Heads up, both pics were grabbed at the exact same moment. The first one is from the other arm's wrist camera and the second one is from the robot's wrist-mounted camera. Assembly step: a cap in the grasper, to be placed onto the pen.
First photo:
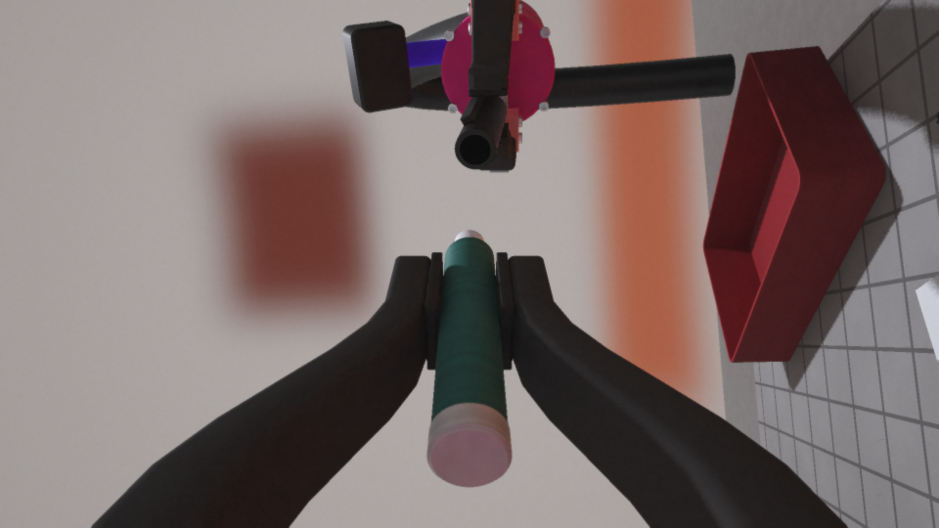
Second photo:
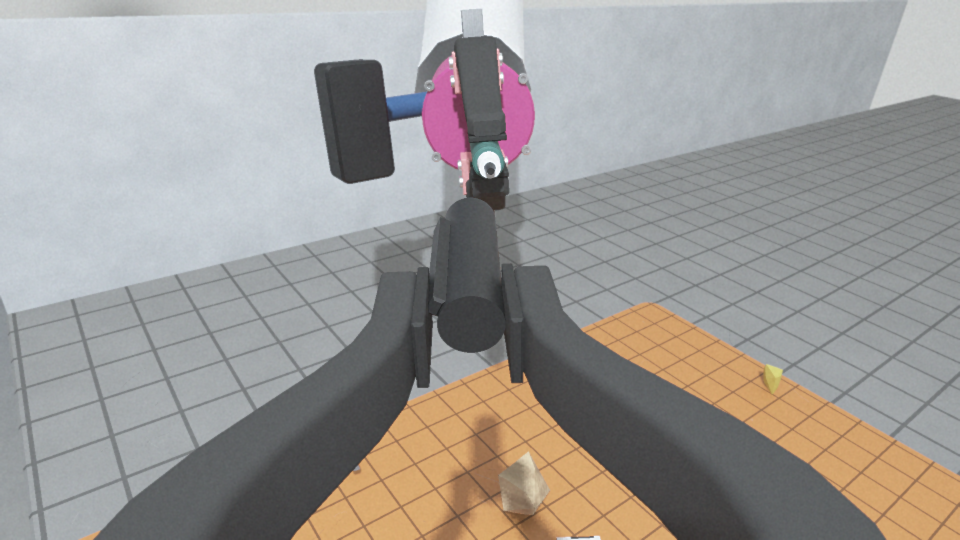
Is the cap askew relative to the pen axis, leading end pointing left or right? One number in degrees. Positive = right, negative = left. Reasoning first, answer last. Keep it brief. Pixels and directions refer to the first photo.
Leading end at [475, 150]
30 mm back along its center line: [485, 122]
If it were straight, that would be at [474, 125]
The difference has a component of 11.2 px right
At about 2.95 px/mm, that's 11.2 / 2.95 = 3.8 mm
Its tail end leans asin(3.8 / 30) = 7° that way, so its leading end points left
Answer: -7
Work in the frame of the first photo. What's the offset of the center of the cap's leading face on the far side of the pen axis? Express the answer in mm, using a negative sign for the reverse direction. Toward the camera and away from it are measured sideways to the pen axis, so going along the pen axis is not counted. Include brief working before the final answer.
The first photo: leading end at [475, 150], pen at [469, 234]
The second photo: leading end at [470, 220], pen at [490, 171]
Let g be the gap along the axis, d the offset away from the first photo's camera, and s the offset to the right in the first photo
s ≈ 1.8 mm
In the first photo it looks 24.9 mm out along the axis: 0.41 g - 0.91 d + 0.01 s = 24.9
In the second photo it looks -7.8 mm across the axis (right is positive): 0.98 d - 0.19 s = -7.8
Solving: g = 43.8 mm, d = -7.6 mm
Answer: -7.6
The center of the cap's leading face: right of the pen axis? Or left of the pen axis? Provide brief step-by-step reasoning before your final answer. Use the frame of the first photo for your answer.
Leading end at [475, 150], pen at [469, 234]
Gap along the axis ≈ 44.0 mm
Pushed straight on, it lands at [476, 204]
Its miss has a component of 7.7 px right
Scale that way ≈ 4.33 px/mm
Offset = 7.7 / 4.33 = 1.8 mm
Answer: right
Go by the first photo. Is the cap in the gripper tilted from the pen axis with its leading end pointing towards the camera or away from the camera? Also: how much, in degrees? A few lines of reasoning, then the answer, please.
Leading end at [475, 150]
30 mm back along its center line: [485, 122]
If it were straight, that would be at [474, 125]
The difference has a component of 2.4 px towards the camera
At about 2.95 px/mm, that's 2.4 / 2.95 = 0.8 mm
Its tail end leans asin(0.8 / 30) = 2° that way, so its leading end points away from the camera
Answer: away, 2°
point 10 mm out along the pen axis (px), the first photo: [469, 218]
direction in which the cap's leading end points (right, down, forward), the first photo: [-0.13, 0.48, -0.87]
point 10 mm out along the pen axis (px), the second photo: [492, 178]
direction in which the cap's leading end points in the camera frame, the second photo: [-0.02, -0.49, 0.87]
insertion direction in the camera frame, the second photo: [-0.04, -0.37, 0.93]
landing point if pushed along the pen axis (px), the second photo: [466, 178]
